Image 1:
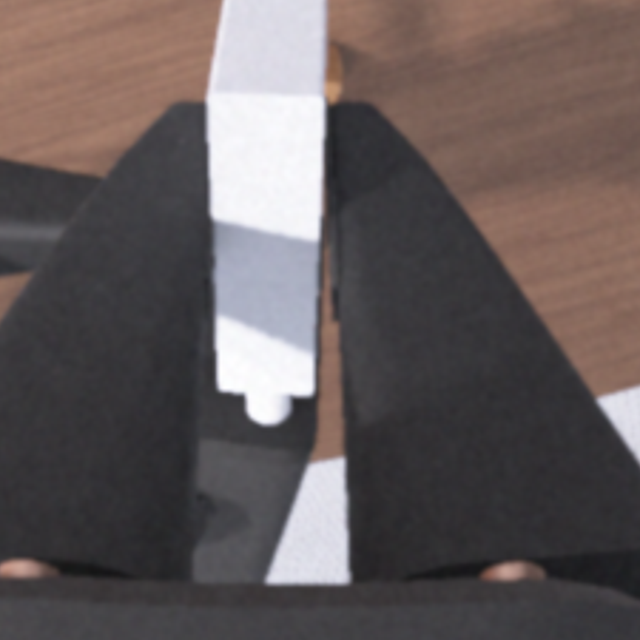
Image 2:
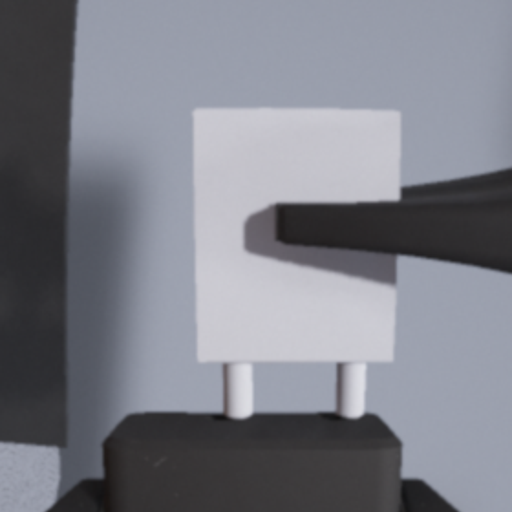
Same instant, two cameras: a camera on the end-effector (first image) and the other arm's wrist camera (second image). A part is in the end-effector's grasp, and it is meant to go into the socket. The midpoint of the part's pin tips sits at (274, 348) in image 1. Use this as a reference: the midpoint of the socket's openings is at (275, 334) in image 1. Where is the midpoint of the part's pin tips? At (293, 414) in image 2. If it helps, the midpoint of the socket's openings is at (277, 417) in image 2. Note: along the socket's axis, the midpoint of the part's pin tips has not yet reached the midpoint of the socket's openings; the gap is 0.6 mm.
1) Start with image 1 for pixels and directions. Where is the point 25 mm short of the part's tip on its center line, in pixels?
(274, 232)

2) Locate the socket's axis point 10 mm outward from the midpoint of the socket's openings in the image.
(287, 292)

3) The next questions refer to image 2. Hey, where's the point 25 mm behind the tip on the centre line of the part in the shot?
(295, 299)

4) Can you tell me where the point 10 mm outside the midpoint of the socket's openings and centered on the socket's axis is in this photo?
(277, 370)

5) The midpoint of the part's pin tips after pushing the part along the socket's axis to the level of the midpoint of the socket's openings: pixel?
(293, 417)

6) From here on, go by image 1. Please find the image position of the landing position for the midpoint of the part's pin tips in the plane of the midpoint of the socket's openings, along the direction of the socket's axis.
(273, 351)

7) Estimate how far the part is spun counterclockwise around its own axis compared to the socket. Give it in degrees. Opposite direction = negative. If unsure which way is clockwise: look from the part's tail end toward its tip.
0

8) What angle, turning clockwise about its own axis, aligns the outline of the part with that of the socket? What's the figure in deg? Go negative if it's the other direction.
0

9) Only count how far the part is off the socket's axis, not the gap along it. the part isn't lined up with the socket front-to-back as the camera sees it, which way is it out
forward, toward the camera

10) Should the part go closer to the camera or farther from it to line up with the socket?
Farther

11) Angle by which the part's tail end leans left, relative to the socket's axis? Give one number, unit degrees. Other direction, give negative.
9

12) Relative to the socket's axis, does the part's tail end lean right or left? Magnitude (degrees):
9° left

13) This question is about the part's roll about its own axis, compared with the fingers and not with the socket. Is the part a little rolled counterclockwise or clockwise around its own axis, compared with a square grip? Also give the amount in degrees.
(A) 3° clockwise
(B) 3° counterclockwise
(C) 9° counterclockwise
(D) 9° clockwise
A
